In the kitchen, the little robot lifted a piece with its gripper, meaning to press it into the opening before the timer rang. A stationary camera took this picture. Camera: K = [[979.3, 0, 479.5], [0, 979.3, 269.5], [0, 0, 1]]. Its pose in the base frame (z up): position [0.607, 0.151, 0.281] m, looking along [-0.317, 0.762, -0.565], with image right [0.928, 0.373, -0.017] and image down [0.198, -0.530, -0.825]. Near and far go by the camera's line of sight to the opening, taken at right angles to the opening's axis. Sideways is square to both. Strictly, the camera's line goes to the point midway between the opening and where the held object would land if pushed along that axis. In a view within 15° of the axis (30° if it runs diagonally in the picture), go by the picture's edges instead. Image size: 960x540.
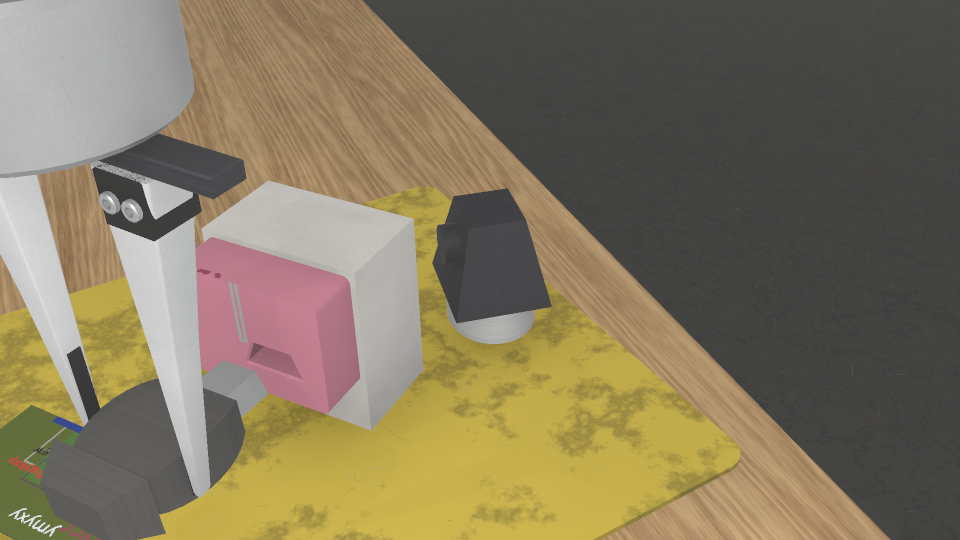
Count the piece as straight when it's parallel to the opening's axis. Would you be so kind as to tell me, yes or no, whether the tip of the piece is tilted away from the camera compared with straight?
No
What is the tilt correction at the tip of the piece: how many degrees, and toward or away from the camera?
3° away from the camera
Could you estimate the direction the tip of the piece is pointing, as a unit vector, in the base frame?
[0.16, 0.99, 0.00]
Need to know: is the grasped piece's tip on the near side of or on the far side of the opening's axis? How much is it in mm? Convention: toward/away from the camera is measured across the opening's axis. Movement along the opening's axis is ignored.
0 mm
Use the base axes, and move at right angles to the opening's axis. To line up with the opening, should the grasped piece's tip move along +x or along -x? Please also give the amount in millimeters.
+x, 3 mm
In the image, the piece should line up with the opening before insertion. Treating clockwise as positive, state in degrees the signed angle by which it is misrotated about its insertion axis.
-5°
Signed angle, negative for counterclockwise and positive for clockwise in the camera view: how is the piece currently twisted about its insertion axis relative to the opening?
-5°
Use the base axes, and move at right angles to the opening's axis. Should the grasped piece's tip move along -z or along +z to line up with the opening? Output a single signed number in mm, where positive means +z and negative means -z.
-2
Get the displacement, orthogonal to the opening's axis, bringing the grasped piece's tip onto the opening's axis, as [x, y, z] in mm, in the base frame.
[2.9, -0.3, -2.4]
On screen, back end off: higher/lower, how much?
Higher, 3°
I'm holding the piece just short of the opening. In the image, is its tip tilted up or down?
Down
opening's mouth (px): (272, 360)
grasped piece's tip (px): (242, 375)
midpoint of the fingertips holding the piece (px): (149, 465)
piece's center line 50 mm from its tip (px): (139, 460)
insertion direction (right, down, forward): [0.46, -0.51, 0.73]
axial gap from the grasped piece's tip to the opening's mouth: 14 mm
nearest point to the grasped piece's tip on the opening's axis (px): (249, 382)
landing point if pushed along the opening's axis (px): (265, 353)
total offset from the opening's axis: 4 mm
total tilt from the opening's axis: 4°
